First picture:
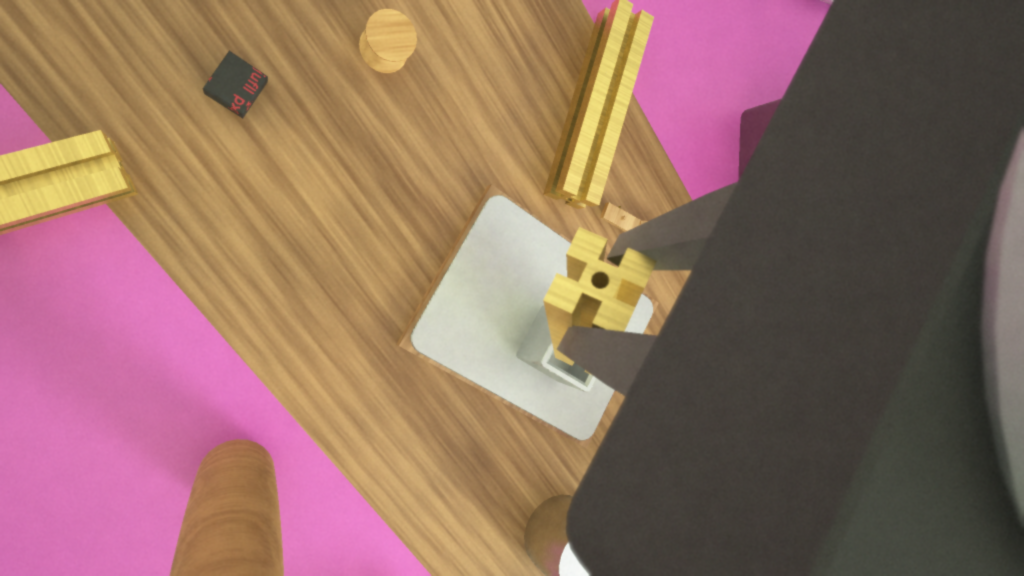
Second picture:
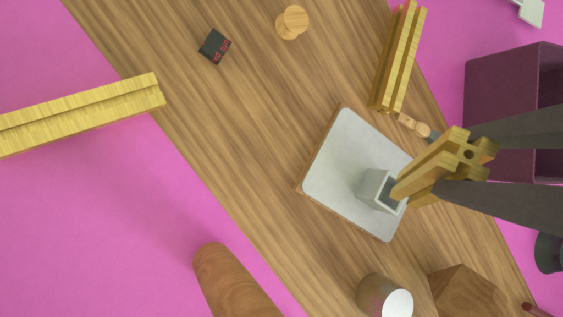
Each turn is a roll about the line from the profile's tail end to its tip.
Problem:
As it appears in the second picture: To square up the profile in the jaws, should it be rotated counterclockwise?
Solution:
No
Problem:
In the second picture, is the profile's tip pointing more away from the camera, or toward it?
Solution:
Away
